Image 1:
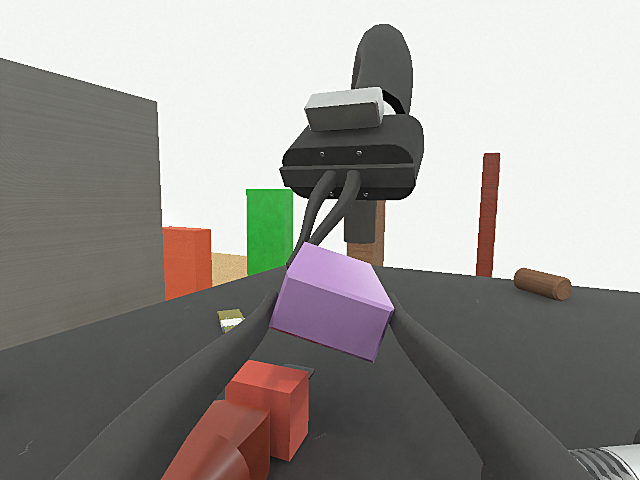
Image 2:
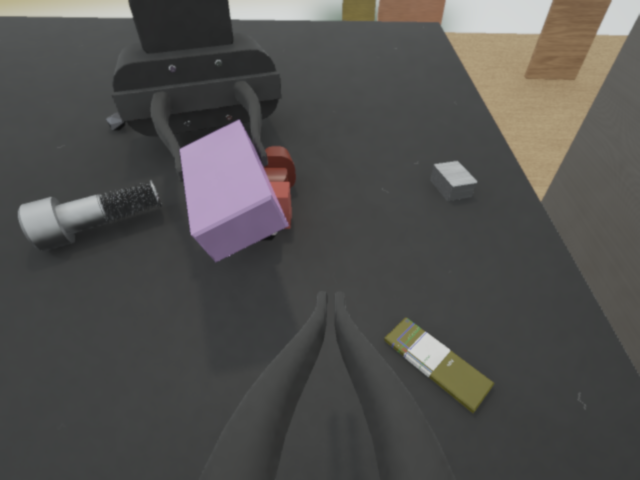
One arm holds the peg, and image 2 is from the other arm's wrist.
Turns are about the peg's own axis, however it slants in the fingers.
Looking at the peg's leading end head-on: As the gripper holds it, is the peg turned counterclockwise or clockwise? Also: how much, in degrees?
17.9° counterclockwise

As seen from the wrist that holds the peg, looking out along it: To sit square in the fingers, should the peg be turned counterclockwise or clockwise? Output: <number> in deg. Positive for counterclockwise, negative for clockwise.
17.9

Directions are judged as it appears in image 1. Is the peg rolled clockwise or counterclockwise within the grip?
Clockwise

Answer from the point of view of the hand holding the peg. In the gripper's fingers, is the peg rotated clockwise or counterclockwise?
Clockwise
